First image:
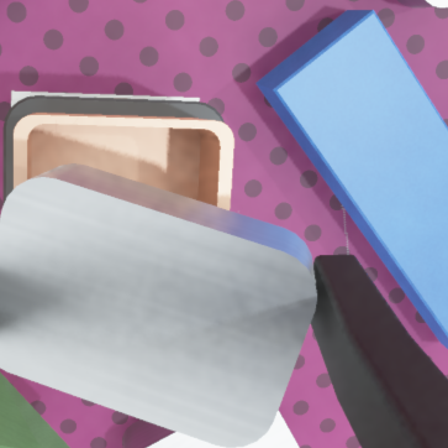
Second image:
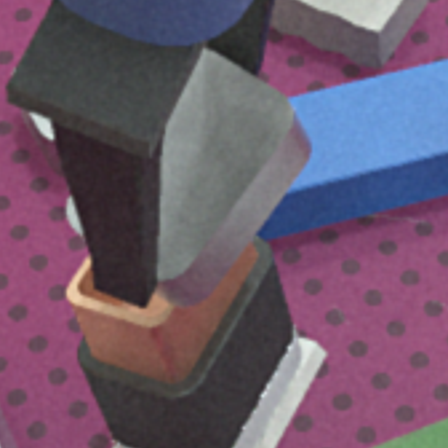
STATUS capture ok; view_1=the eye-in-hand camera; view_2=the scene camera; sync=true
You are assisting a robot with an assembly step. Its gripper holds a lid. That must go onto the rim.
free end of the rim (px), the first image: (123, 186)
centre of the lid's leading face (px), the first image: (156, 284)
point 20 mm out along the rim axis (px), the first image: (134, 200)
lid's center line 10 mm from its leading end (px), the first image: (145, 302)
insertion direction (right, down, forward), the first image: [-0.09, -0.21, 0.97]
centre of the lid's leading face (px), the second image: (202, 192)
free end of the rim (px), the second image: (154, 243)
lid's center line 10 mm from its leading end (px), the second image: (188, 174)
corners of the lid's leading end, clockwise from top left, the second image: (212, 71), (325, 140), (193, 319), (80, 245)
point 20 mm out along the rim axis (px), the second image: (132, 184)
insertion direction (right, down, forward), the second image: [0.09, 0.58, 0.81]
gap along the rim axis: 1.78 cm
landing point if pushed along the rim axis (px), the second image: (219, 245)
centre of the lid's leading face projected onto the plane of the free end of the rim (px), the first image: (144, 261)
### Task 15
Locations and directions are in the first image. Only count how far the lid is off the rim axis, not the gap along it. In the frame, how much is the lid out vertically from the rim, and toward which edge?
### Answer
14.0 mm, toward the bottom edge
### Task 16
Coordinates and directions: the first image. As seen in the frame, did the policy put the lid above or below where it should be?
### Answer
Below
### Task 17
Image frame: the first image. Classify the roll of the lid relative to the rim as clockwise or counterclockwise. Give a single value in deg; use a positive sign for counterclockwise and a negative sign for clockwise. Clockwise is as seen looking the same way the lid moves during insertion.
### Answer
-14
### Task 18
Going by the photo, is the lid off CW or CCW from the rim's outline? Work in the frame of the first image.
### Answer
It's off 14° CW.
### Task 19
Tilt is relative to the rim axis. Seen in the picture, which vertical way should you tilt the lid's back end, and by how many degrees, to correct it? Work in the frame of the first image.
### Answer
Up, 2°
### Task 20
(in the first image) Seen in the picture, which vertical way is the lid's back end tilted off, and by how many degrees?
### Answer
Down, 2°
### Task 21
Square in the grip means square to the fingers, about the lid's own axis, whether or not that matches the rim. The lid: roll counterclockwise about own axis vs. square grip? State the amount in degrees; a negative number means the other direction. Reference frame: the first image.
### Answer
-17
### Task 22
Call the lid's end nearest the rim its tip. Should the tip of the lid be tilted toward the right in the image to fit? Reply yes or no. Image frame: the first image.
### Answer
no
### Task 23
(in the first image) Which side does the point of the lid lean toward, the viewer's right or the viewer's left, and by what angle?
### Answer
The viewer's right, 17°
